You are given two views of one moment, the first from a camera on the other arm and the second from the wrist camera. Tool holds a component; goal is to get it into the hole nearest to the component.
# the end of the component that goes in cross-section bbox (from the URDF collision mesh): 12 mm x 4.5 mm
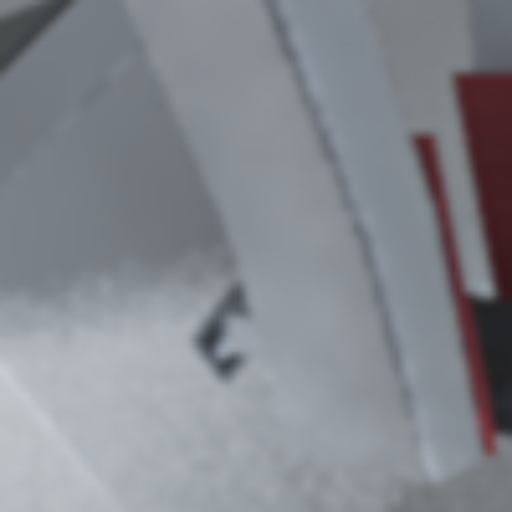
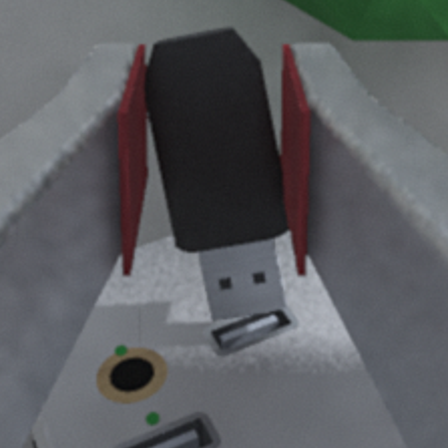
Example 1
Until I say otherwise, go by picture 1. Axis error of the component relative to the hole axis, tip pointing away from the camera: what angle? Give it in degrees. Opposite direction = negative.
-10
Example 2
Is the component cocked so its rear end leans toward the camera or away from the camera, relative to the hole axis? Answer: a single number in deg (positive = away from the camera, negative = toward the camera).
10
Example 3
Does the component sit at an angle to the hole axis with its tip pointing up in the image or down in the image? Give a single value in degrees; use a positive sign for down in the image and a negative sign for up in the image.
-17
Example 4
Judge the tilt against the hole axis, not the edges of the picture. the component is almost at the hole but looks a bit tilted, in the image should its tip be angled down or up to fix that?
its tip should be angled down.
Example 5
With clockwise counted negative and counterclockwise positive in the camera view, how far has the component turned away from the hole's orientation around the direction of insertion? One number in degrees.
-24°
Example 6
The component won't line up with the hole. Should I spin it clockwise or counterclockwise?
Spin it 24° counterclockwise.
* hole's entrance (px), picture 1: [243, 320]
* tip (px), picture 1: [263, 316]
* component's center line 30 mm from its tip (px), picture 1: [491, 363]
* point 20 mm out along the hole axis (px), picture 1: [361, 297]
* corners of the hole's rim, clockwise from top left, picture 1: [261, 266], [287, 299], [224, 374], [198, 340]
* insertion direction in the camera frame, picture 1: [-0.61, 0.10, 0.78]
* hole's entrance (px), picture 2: [251, 327]
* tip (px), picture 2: [249, 309]
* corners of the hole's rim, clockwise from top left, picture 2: [209, 331], [278, 304], [293, 323], [222, 352]
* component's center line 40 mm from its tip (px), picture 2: [199, 62]
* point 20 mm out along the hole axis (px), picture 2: [241, 224]
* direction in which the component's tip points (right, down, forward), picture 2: [0.20, 0.98, 0.08]
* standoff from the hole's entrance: 3.7 mm
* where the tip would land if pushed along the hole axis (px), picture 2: [251, 327]
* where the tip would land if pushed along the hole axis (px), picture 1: [243, 320]
